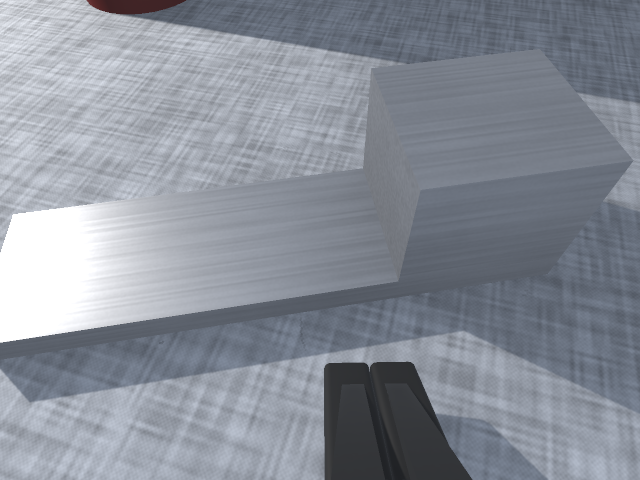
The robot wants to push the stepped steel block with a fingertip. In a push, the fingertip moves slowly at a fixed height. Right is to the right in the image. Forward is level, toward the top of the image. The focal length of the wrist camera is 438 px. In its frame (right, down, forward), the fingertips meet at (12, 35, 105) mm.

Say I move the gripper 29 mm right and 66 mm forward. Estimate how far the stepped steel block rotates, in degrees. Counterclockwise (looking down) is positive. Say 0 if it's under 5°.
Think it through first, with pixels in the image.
The push goes from (369, 384) to (445, 183).
In the image, it goes mostly up.
The center of mass is at (373, 203). Projected to the push's height, it's at (370, 228).
The push's line passes right of the center of mass.
Pushing up, right of the center of mass, turns it counterclockwise.
Answer: 17

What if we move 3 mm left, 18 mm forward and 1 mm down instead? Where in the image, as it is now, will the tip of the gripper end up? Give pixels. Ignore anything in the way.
(354, 318)
